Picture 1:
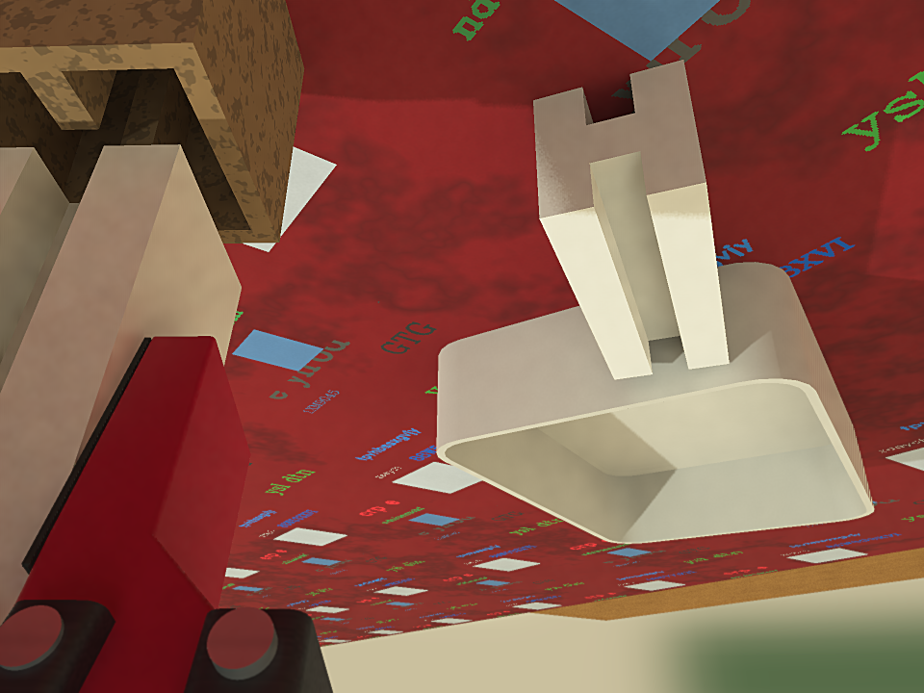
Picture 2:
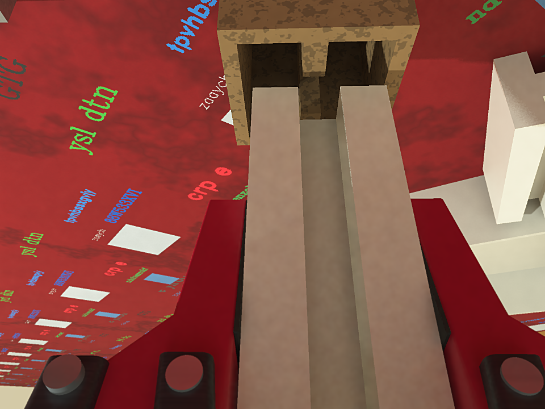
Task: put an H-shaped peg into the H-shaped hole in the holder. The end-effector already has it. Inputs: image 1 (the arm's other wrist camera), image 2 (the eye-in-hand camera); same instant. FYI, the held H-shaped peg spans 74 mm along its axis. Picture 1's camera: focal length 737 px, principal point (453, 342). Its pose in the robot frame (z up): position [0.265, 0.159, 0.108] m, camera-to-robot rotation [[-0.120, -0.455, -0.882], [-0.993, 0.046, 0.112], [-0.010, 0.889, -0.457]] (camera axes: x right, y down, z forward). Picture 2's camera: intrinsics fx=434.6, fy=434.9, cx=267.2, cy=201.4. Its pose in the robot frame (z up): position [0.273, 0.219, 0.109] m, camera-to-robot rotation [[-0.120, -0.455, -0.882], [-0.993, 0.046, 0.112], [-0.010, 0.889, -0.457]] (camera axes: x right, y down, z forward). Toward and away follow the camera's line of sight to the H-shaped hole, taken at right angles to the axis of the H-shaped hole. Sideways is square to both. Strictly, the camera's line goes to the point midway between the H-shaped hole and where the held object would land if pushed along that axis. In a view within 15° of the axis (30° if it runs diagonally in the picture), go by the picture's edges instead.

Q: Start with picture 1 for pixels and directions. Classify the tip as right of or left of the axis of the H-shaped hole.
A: right
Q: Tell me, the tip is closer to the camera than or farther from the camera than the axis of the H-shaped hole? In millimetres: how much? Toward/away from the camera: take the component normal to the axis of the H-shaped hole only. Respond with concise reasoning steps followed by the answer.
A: Picture 1: tip at (115, 225), H-shaped hole at (103, 162)
Picture 2: tip at (315, 133), H-shaped hole at (312, 96)
Let g be the gap along the axis, d the offset away from picture 1's camera, and s the offset to the right in picture 1
s ≈ 3.6 mm
In picture 1 it looks 7.9 mm out along the axis: 0.81 g + 0.59 d - 0.01 s = 7.9
In picture 2 it looks 0.4 mm across the axis (right is positive): -0.61 d + 0.79 s = 0.4
Solving: g = 6.9 mm, d = 4.0 mm
=> farther, 4.0 mm
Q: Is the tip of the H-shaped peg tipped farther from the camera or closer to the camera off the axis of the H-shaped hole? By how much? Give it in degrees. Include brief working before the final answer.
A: If it were straight, the H-shaped peg would be seen about 58° from end-on
It's seen about 52° from end-on
Its tail end leans 58 - 52 = 6° closer to the camera, so its tip points farther from the camera
=> farther, 6 deg
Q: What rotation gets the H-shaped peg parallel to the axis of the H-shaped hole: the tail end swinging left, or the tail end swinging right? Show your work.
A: Tip at (115, 225)
30 mm back along its center line: (46, 410)
If it were straight, that would be at (61, 424)
The difference has a component of 18.7 px left
At about 9.25 px/mm, that's 18.7 / 9.25 = 2.0 mm
Its tail end leans asin(2.0 / 30) = 4° that way, so its tip points right
=> right
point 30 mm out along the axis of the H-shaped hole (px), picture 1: (46, 355)
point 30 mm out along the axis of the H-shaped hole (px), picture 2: (317, 209)
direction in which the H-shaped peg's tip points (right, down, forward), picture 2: [0.01, -0.82, 0.57]
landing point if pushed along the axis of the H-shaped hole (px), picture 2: (314, 110)
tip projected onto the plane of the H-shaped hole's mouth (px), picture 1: (125, 187)
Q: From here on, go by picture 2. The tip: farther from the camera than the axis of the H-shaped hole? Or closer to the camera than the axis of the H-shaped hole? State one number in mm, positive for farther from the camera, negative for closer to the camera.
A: +5.4
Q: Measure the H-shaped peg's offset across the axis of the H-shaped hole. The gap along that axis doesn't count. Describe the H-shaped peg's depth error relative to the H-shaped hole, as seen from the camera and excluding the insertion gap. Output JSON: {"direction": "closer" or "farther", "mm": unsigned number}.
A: {"direction": "farther", "mm": 5.4}
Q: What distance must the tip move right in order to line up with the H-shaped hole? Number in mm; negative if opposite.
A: -0.3
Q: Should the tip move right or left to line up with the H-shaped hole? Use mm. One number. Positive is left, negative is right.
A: +0.3
